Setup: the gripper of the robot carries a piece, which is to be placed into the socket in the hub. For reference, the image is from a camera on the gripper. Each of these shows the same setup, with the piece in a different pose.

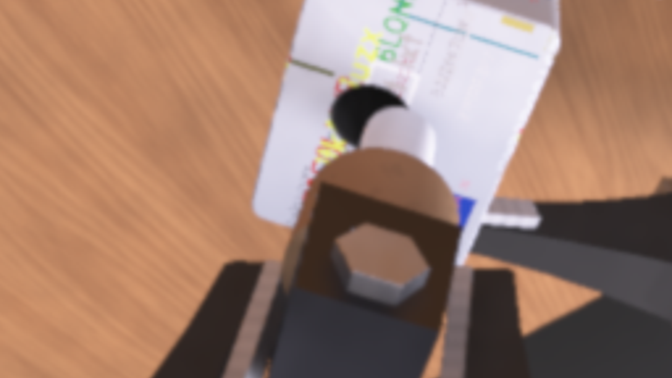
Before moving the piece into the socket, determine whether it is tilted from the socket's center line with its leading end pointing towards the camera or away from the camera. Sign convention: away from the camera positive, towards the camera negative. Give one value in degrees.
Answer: +7.2
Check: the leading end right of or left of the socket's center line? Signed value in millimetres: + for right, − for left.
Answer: +4.6
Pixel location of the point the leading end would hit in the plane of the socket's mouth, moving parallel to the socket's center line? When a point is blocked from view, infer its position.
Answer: [402, 125]

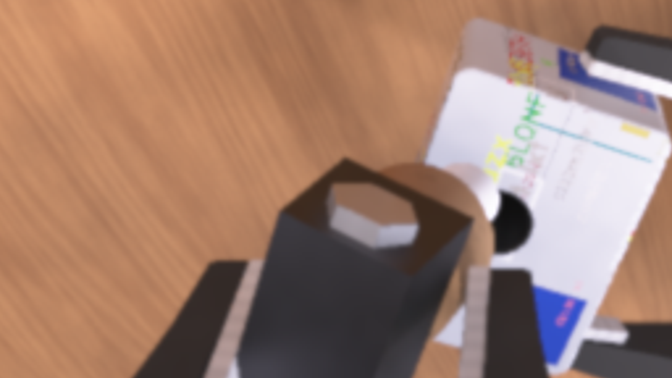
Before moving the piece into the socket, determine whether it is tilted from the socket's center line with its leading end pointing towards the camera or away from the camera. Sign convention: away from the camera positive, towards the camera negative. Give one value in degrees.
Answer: +10.5
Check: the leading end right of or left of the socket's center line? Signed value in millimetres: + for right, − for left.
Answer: -4.8
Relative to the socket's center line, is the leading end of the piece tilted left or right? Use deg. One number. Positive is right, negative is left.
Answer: +14.3
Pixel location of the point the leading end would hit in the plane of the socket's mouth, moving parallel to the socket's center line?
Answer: [469, 165]

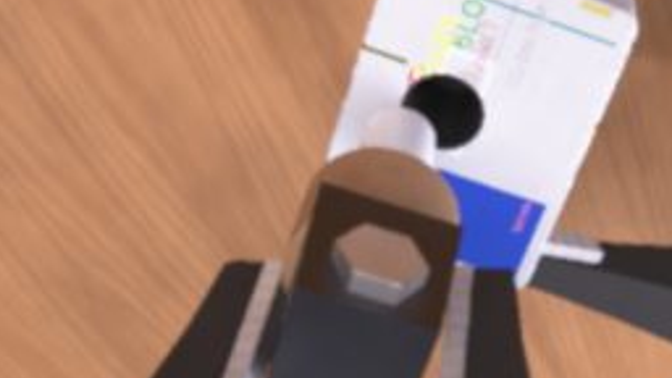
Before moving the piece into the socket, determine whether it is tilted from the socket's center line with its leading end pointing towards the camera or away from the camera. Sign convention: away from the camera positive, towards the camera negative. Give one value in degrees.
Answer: -1.2
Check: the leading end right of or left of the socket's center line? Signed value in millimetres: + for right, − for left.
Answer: -4.5
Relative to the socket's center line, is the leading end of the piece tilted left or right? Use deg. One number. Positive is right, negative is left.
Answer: -3.0
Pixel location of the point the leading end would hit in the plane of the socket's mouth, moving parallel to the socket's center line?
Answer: [401, 132]

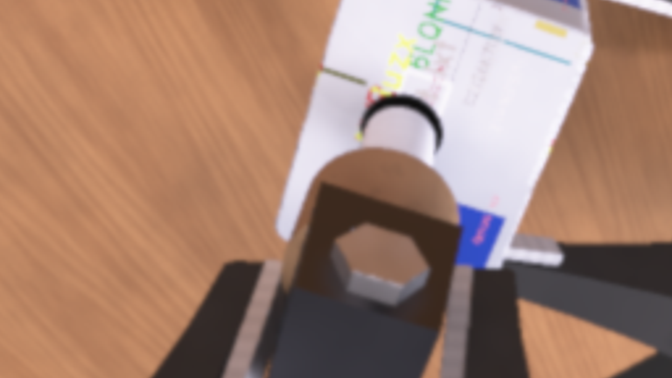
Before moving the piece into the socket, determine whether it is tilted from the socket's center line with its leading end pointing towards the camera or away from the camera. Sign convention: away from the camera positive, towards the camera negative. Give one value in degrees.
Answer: 0.0
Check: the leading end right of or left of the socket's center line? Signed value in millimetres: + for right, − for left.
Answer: 0.0
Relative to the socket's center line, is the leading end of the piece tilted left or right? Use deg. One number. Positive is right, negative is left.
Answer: 0.0
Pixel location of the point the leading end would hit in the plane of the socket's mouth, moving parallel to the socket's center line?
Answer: [401, 130]

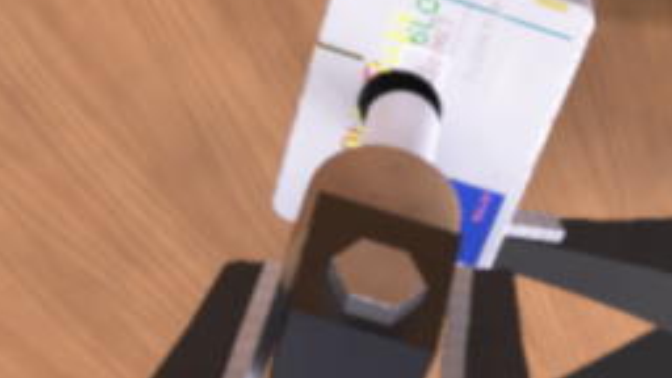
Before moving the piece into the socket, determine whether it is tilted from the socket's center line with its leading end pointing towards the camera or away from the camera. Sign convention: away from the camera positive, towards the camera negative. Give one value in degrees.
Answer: -3.4
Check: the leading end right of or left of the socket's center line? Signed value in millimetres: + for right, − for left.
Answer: +0.9
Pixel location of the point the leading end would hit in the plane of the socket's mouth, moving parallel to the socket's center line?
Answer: [404, 115]

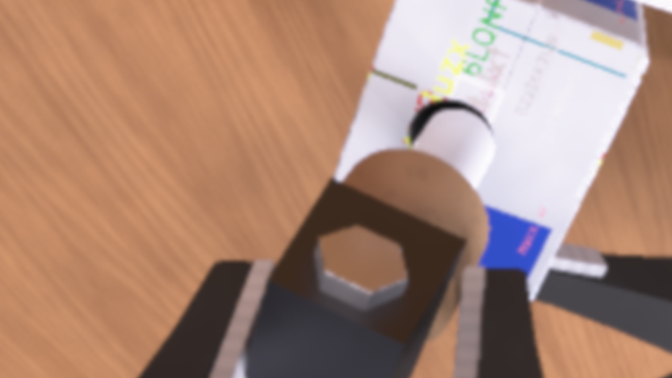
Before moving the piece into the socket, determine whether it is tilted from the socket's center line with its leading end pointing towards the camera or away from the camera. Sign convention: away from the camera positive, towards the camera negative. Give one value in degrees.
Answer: -2.8
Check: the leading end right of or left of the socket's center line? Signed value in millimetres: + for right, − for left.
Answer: +1.4
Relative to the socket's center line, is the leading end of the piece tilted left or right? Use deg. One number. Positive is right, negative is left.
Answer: +9.5
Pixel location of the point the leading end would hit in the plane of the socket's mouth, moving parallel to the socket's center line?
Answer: [461, 136]

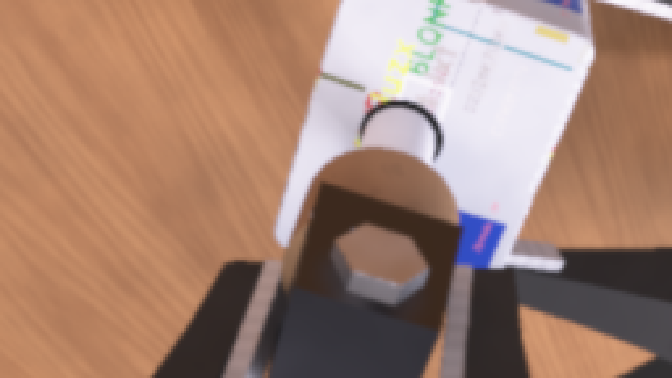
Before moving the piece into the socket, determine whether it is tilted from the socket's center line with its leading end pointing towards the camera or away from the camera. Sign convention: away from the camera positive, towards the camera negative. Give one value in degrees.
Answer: 0.0
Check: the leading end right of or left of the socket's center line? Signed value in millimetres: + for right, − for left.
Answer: -0.1
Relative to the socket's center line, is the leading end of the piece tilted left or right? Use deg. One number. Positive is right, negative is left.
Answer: 0.0
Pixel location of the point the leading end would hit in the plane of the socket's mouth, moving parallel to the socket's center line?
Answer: [400, 137]

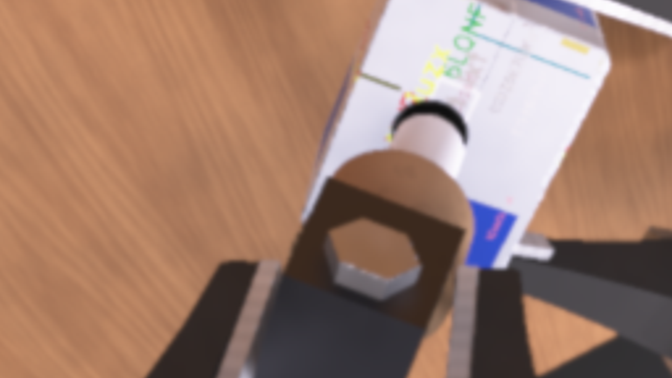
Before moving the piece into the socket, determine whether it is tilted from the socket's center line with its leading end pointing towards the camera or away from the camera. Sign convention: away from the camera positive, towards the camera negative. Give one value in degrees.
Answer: +1.9
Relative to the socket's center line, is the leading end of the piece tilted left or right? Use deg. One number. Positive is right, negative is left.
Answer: +10.0
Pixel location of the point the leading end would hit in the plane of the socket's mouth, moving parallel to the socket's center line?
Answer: [431, 104]
